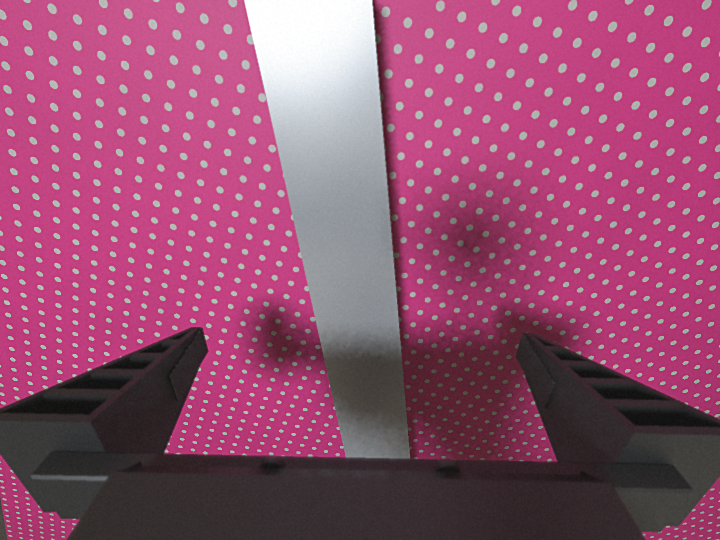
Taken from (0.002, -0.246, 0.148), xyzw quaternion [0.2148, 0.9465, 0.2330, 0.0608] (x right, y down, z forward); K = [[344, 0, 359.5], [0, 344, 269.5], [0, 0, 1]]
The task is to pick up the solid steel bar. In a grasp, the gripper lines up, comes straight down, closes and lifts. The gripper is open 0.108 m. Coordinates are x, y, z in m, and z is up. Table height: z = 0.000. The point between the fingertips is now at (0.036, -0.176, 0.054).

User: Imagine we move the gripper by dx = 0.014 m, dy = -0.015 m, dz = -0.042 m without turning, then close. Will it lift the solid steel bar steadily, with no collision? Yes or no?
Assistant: No
